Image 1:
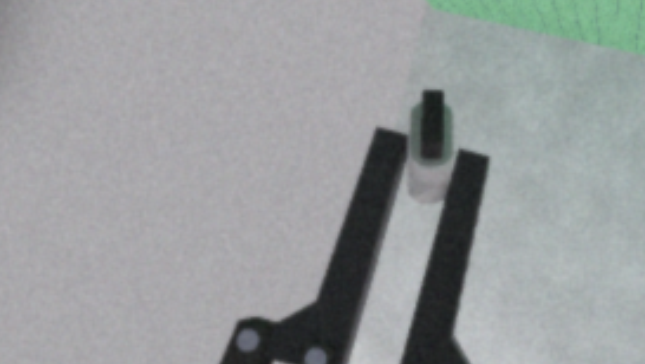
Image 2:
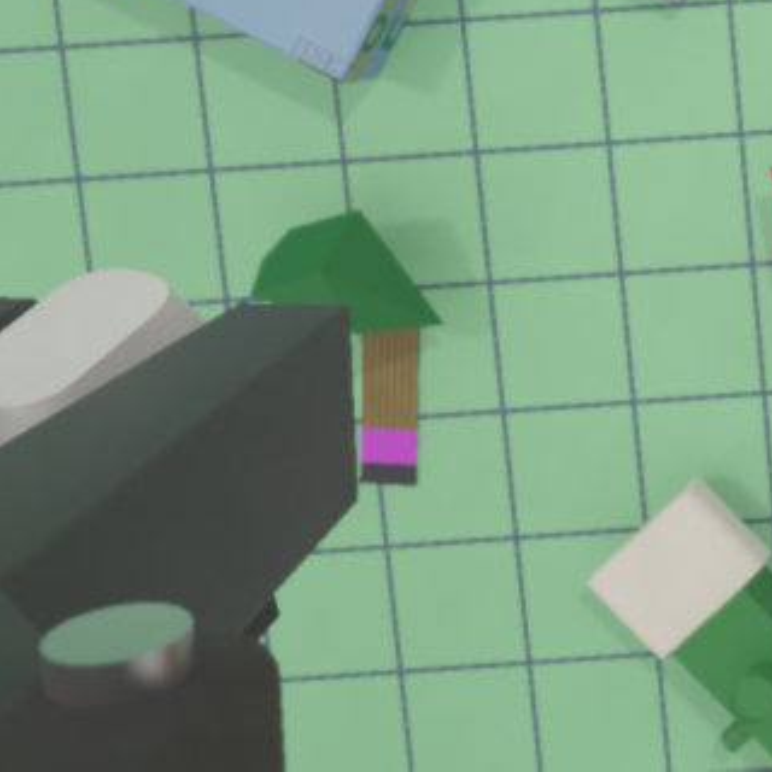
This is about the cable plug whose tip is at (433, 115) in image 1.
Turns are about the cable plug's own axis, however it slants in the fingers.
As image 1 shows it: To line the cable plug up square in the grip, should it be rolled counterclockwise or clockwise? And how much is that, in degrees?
clockwise, 16.0°
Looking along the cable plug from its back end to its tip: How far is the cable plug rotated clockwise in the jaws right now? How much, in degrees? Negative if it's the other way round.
16.0
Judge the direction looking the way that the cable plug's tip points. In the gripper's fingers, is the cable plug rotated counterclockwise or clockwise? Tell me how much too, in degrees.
clockwise, 16.0°
